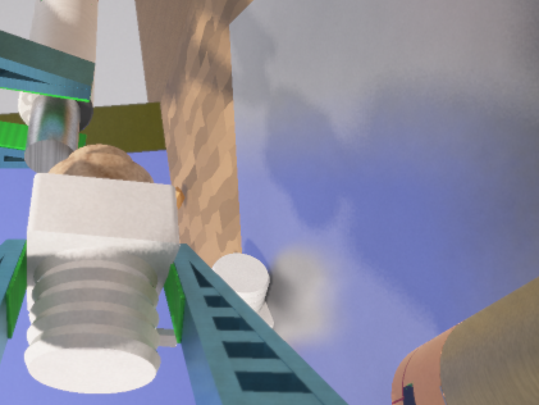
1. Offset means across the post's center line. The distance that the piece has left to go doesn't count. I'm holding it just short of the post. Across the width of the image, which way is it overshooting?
To the right.
